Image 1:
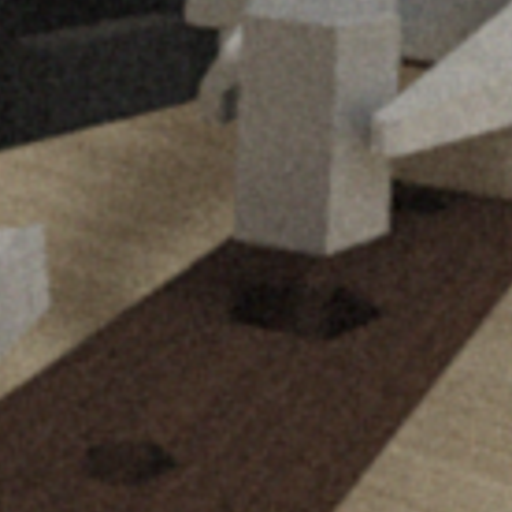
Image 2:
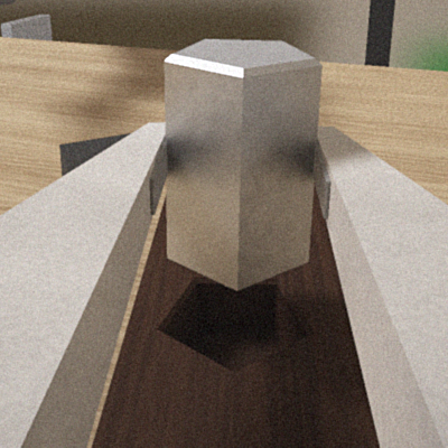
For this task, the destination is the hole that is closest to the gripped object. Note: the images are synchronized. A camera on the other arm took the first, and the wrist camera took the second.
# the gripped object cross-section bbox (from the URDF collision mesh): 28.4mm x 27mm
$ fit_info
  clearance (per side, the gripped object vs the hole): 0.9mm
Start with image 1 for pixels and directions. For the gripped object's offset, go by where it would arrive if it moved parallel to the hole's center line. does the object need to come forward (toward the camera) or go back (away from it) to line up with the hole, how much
back, 1 mm
